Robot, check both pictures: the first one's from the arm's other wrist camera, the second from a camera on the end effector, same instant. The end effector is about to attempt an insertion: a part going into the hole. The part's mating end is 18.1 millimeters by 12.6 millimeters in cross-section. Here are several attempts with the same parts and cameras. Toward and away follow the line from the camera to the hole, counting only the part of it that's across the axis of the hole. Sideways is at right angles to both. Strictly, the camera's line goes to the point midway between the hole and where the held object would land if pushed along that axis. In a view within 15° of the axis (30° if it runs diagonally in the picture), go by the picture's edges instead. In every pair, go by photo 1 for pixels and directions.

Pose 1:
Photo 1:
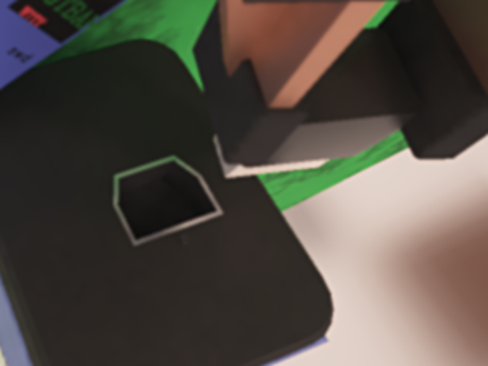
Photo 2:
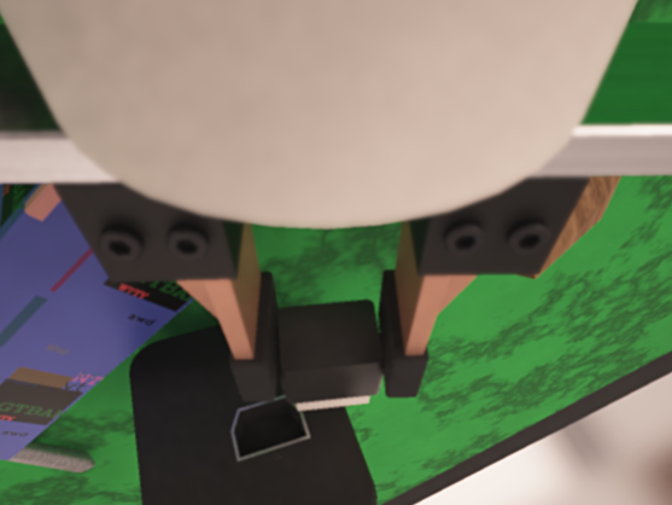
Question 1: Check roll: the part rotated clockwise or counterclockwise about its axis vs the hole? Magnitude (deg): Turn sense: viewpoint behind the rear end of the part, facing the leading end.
13° clockwise
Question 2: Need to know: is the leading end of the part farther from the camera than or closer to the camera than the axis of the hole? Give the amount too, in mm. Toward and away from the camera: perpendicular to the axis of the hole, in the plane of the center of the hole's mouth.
16.3 mm farther
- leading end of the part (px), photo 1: (260, 141)
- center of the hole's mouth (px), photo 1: (161, 196)

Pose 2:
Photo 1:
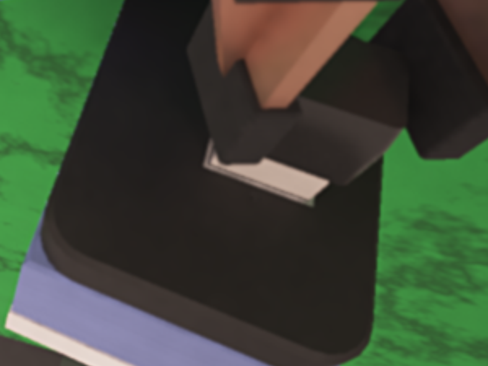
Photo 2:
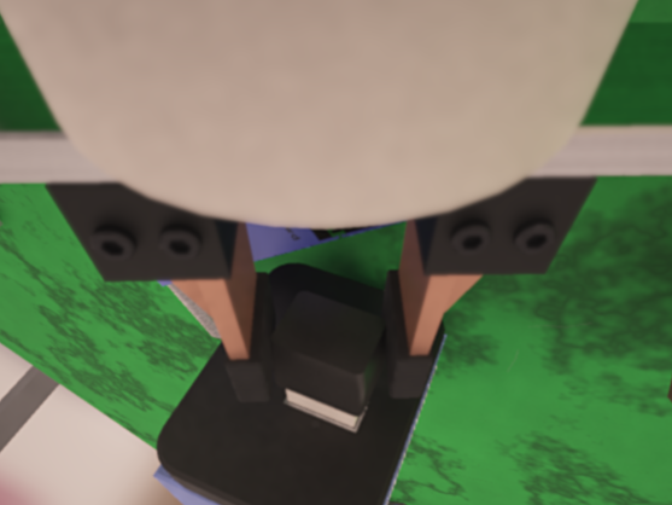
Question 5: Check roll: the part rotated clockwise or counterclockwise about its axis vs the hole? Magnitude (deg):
0°
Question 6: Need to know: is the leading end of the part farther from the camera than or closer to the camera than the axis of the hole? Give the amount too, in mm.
0.1 mm closer
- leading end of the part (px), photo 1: (263, 154)
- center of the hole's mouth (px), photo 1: (263, 153)

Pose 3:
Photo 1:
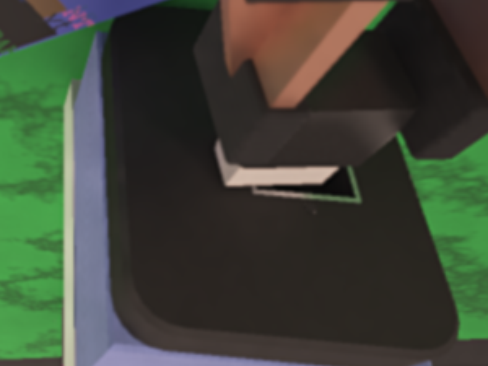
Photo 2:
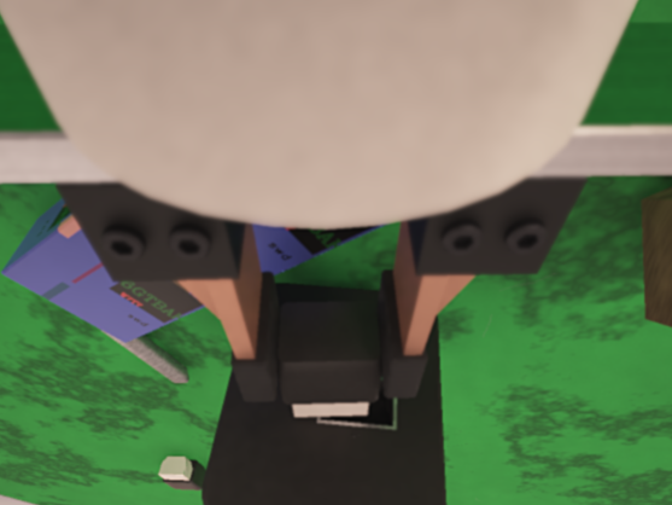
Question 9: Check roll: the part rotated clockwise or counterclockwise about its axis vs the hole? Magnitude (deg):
7° counterclockwise
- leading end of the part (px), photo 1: (263, 154)
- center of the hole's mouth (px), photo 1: (298, 162)

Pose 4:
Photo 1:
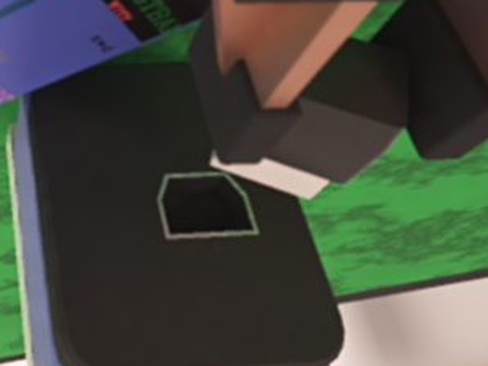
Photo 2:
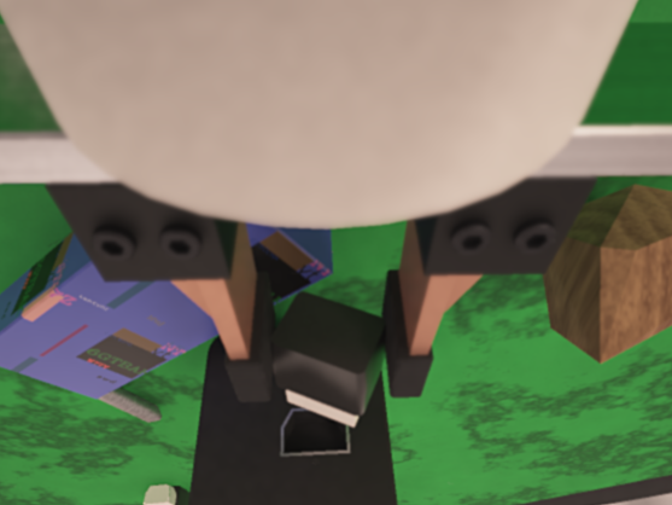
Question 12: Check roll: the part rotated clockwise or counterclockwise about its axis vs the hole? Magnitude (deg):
25° clockwise
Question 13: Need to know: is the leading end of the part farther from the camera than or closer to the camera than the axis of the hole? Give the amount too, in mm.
4.2 mm farther
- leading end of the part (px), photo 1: (263, 154)
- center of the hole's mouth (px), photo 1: (203, 203)

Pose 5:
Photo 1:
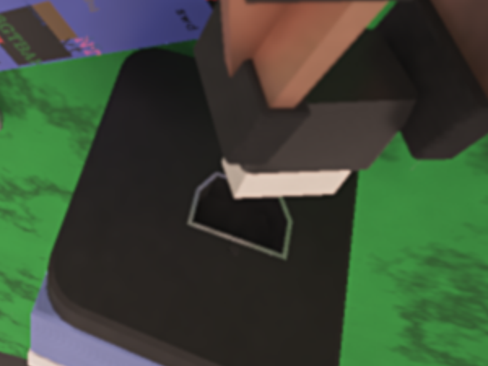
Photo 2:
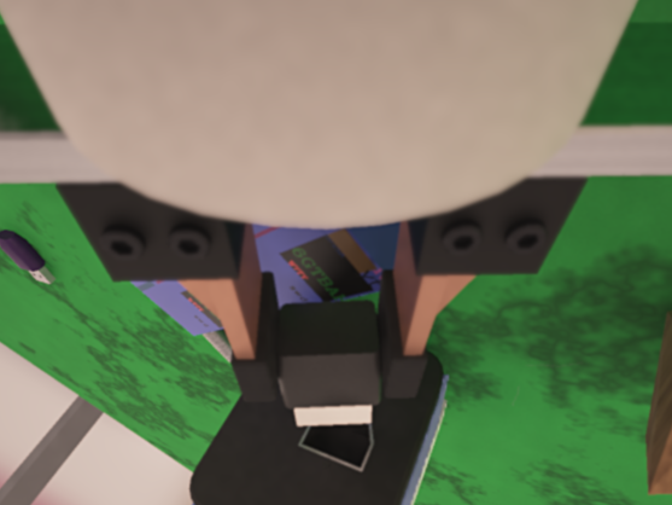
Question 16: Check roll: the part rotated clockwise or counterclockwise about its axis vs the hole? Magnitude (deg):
26° counterclockwise
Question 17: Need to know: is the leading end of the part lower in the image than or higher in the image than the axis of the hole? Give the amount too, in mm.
0.0 mm
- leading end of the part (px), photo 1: (271, 166)
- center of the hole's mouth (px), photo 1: (242, 211)
